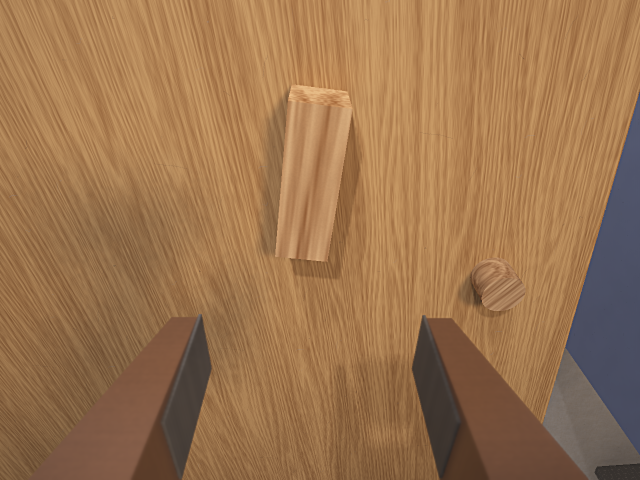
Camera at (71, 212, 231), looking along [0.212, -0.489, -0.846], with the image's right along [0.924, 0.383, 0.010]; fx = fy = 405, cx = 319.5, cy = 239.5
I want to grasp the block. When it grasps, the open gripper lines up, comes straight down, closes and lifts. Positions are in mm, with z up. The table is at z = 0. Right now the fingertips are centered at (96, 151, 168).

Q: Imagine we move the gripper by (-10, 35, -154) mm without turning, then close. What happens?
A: The fingers miss it, and close on air.

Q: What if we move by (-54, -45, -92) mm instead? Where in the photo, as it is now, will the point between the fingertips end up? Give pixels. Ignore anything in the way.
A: (160, 221)

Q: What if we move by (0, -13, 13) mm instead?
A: (289, 428)

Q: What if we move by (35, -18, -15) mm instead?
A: (400, 377)

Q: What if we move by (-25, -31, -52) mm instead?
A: (213, 271)

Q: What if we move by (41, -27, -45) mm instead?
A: (389, 329)

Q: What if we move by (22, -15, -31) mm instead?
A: (359, 316)

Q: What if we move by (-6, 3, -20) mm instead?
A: (293, 270)
